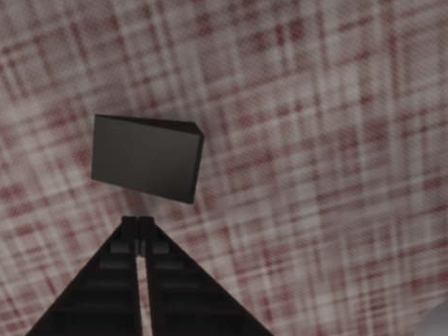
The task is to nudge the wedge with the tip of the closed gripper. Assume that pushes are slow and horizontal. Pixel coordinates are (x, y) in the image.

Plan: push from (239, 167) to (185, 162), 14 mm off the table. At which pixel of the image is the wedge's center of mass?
(155, 156)

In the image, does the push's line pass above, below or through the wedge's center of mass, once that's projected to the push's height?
Through it

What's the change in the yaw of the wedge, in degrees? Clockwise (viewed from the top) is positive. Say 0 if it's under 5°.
0
